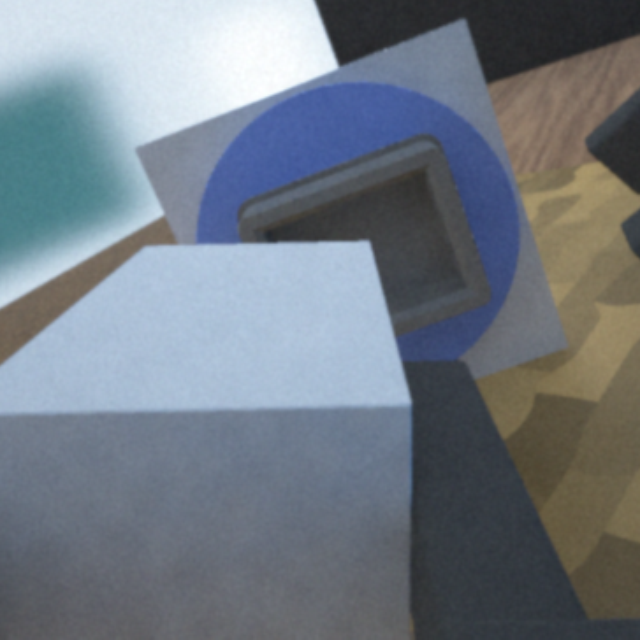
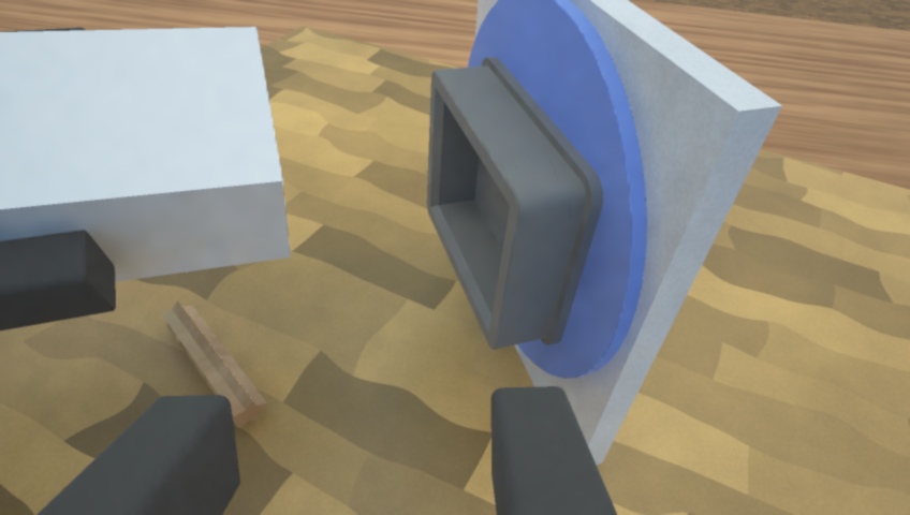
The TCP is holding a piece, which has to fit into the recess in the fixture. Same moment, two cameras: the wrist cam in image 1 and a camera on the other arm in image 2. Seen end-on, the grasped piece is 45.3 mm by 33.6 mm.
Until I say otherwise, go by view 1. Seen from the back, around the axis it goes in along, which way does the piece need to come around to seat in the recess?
Counterclockwise

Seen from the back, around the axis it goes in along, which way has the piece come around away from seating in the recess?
Clockwise

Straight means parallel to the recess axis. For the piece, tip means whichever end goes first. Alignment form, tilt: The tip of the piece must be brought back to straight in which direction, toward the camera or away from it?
The tip must be brought back 2° toward the camera.

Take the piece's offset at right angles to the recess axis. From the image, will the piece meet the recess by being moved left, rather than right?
No
